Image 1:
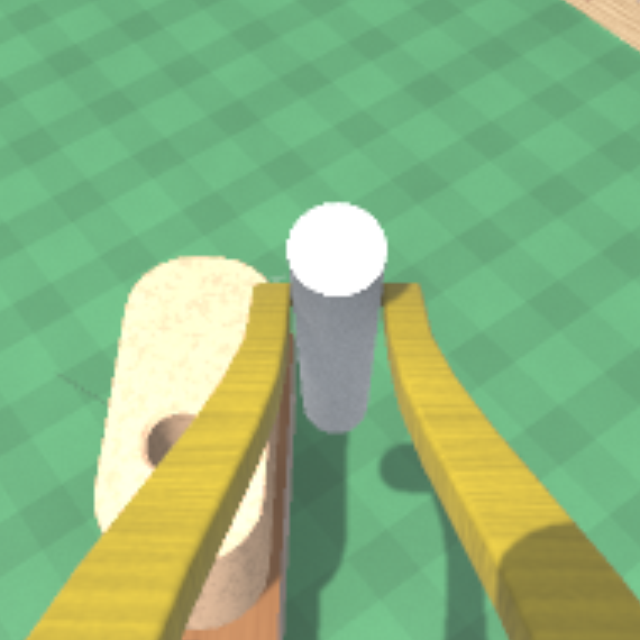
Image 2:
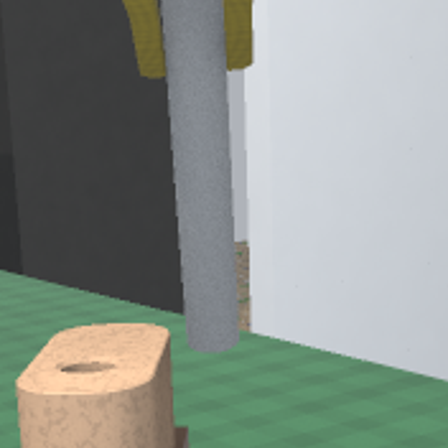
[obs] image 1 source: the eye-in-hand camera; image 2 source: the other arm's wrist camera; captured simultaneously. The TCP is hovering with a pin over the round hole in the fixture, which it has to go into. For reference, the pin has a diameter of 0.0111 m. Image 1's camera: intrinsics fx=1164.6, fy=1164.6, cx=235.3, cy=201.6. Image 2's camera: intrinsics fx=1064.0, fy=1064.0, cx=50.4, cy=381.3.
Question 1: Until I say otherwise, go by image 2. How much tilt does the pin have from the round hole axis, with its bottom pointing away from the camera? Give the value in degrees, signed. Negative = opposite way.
18
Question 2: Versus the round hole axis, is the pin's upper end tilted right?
No
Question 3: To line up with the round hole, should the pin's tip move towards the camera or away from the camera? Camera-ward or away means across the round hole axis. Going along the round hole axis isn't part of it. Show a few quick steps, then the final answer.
Image 2: bottom at [212, 339], round hole at [88, 364]
Image 1: bottom at [335, 401], round hole at [180, 440]
Let g be the gap along the axis, d the offset away from image 2's camera, and s the offset to the right in image 2
s ≈ 26.9 mm
In image 2 it looks 3.6 mm out along the axis: 0.97 g + 0.25 d - 0.01 s = 3.6
In image 1 it looks 1.7 mm out along the axis: 0.5 g + 0.86 d - 0.12 s = 1.7
Solving: g = 3.0 mm, d = 4.0 mm
Answer: Towards
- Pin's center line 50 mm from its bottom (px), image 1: [336, 315]
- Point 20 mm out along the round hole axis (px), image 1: [169, 377]
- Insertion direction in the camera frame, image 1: [0.05, 0.66, 0.75]
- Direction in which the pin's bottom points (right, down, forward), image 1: [0.08, 0.38, 0.92]
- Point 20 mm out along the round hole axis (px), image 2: [82, 272]
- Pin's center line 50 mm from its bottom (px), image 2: [199, 114]
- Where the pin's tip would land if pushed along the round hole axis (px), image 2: [213, 353]
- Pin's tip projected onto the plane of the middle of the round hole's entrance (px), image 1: [335, 410]
